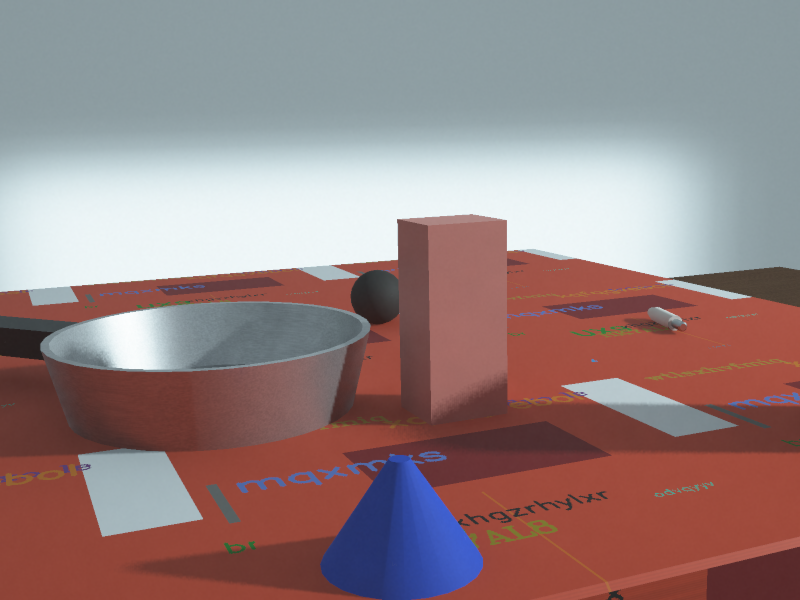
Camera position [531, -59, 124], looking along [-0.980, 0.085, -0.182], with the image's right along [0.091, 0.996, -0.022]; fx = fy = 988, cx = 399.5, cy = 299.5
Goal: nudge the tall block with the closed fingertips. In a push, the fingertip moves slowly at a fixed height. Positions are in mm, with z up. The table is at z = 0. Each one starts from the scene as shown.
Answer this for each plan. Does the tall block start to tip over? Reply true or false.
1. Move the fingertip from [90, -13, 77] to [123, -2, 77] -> true
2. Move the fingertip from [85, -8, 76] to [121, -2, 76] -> true
